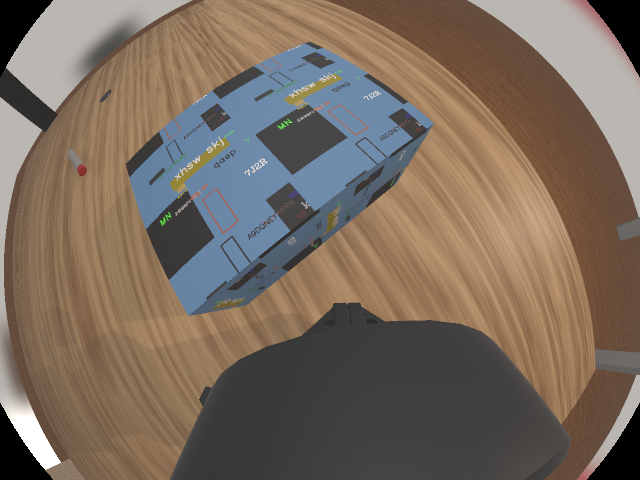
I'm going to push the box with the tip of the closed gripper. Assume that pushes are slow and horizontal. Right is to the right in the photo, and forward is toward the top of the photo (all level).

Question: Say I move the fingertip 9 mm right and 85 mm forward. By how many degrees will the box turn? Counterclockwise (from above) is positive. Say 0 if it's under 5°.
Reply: 21
